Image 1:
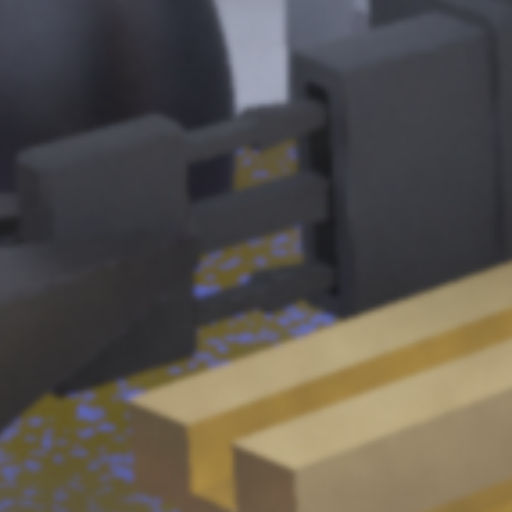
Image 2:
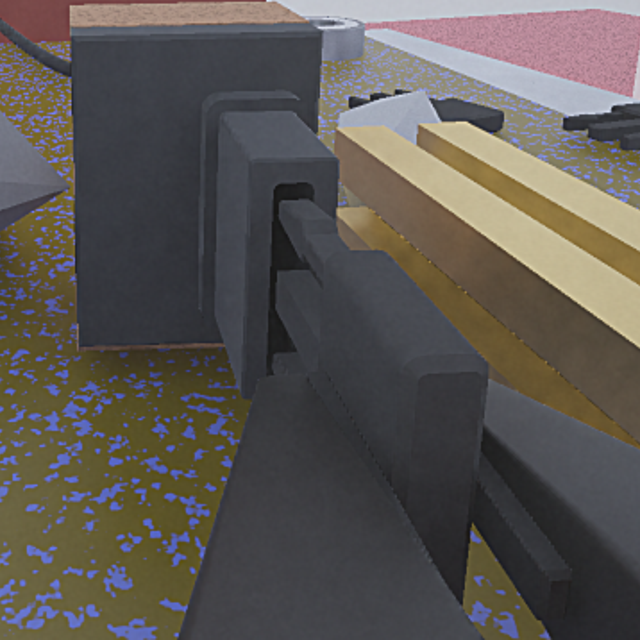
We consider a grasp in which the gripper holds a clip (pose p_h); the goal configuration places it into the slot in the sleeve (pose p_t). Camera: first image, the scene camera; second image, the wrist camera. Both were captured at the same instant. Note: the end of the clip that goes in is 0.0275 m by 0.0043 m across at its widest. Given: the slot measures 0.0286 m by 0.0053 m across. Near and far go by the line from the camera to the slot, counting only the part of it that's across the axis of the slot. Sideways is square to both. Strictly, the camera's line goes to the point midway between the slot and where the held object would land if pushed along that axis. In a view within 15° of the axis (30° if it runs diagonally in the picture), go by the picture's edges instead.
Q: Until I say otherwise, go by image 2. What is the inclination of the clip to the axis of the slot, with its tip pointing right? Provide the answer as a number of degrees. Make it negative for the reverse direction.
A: -1
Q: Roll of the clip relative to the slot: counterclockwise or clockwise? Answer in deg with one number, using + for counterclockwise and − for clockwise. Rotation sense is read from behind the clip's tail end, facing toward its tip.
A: 0
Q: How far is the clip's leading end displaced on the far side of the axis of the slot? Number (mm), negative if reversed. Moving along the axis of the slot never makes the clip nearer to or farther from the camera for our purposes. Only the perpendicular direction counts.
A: 0.3
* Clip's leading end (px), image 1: [320, 193]
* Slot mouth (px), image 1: [322, 189]
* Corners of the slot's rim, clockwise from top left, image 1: [304, 79], [328, 88], [339, 299], [316, 288]
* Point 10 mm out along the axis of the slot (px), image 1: [258, 208]
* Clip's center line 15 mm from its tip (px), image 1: [225, 221]
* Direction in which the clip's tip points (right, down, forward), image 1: [0.79, -0.24, 0.56]
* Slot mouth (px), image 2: [289, 284]
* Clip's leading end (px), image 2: [291, 287]
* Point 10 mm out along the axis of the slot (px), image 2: [309, 322]
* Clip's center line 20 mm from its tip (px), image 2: [341, 371]
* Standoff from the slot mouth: 0.4 mm
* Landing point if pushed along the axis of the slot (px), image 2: [290, 286]
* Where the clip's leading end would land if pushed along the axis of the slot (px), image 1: [323, 192]
